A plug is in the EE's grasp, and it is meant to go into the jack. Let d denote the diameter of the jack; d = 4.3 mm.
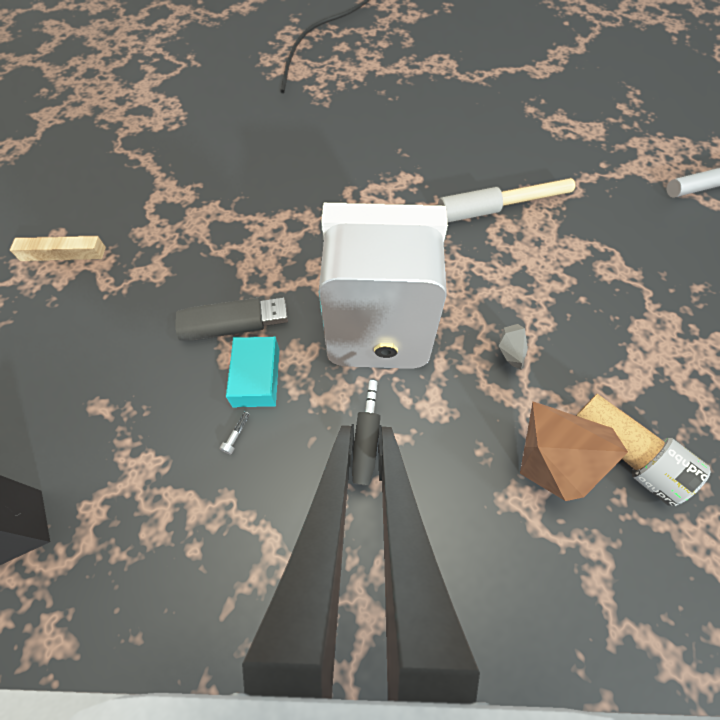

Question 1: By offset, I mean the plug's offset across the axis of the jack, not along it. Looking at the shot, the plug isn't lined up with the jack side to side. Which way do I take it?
Right

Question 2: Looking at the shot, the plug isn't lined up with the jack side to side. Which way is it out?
Left

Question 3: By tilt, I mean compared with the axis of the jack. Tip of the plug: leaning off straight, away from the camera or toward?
Toward

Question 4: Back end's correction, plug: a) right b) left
a

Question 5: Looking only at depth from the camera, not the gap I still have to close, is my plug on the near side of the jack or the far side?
It's on the near side.
